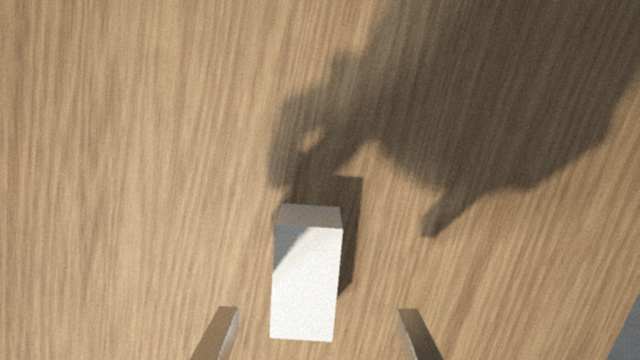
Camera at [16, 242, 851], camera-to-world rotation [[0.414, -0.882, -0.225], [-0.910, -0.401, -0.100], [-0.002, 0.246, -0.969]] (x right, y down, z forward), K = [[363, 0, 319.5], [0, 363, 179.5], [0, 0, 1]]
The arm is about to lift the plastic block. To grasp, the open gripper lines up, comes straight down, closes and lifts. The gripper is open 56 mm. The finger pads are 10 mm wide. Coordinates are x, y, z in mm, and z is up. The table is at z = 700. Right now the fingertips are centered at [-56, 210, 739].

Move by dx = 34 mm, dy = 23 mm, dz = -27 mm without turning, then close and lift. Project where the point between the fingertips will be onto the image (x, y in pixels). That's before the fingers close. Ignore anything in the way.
[300, 188]

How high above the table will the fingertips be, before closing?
12 mm

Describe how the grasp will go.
The fingers miss it, and close on air.

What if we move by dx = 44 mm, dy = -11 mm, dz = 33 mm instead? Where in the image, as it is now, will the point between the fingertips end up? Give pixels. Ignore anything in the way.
[433, 274]
